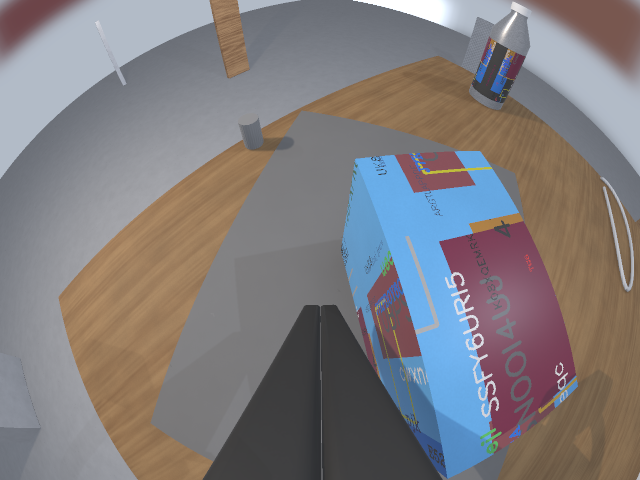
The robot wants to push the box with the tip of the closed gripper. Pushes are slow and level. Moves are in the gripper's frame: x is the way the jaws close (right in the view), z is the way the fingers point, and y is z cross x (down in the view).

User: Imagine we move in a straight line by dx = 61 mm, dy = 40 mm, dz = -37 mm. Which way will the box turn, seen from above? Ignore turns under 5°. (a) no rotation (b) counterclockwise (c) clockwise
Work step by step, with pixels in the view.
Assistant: The push goes from [320, 314] to [453, 417].
In the view, it goes mostly right.
The center of mass is at [439, 306]. Projected to the push's height, it's at [448, 302].
The push's line passes below the center of mass.
Pushing right, below the center of mass, turns it counterclockwise.
Answer: b

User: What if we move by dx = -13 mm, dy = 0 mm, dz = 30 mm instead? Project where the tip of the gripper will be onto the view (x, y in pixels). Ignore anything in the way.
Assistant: [296, 285]

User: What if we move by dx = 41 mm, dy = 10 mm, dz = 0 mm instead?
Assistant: [406, 327]
